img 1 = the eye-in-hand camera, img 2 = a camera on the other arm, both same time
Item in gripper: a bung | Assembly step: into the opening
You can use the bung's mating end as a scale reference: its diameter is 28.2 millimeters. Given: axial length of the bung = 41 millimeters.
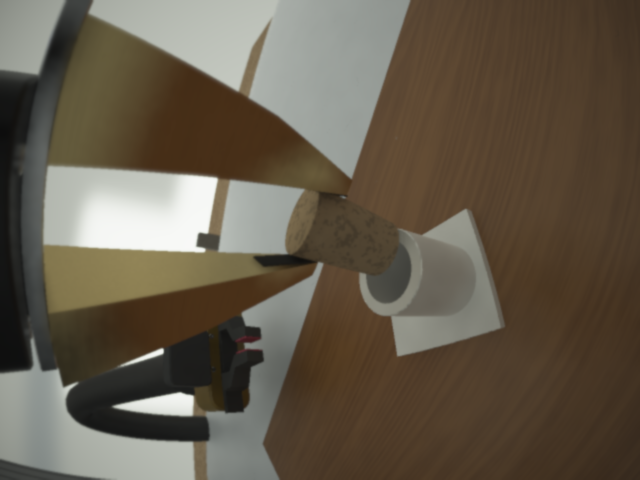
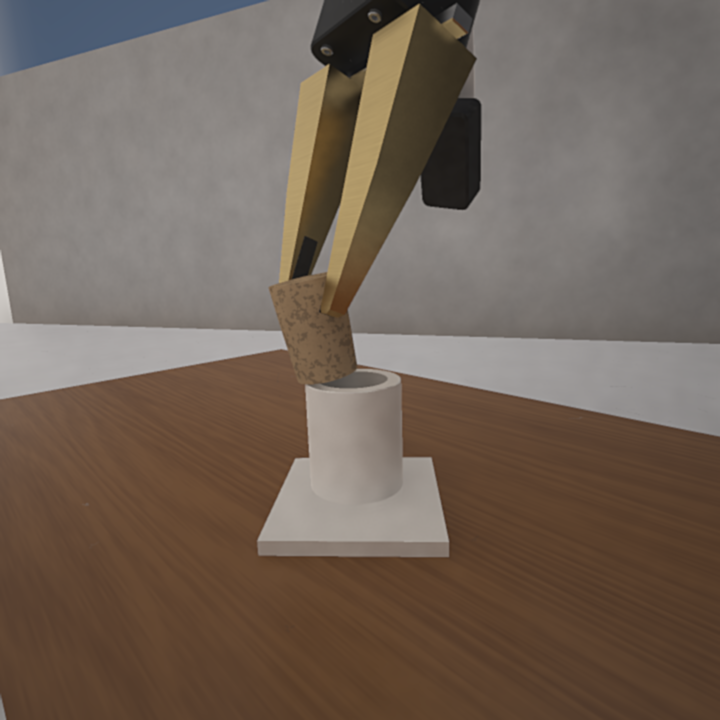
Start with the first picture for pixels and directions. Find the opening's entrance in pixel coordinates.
(387,271)

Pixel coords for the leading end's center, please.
(380,248)

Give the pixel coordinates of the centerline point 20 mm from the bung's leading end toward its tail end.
(343,234)

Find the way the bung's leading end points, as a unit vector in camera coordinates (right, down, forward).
[0.86, 0.31, 0.40]

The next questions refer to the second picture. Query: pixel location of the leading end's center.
(327,373)

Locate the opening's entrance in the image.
(353,379)

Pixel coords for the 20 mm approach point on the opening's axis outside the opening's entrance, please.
(351,332)

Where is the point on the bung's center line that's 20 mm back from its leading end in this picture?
(316,327)

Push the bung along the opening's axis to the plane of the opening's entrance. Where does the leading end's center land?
(327,379)

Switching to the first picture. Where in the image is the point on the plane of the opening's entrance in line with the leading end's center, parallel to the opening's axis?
(384,249)

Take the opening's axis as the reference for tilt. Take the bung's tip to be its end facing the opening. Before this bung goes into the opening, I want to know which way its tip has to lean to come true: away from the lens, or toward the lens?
Away from the lens

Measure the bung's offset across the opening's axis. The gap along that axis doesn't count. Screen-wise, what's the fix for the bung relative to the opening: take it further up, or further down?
Take it further down on the screen.

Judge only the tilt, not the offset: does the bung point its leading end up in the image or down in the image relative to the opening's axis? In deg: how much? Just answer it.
7° down

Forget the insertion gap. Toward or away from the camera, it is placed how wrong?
Too far away from the camera

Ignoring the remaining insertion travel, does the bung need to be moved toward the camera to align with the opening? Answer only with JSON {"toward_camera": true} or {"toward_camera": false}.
{"toward_camera": true}

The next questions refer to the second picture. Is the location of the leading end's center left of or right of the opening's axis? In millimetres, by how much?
10.6 mm left

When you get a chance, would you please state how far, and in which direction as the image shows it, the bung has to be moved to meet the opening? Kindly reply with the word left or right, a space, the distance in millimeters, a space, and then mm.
right 10.6 mm
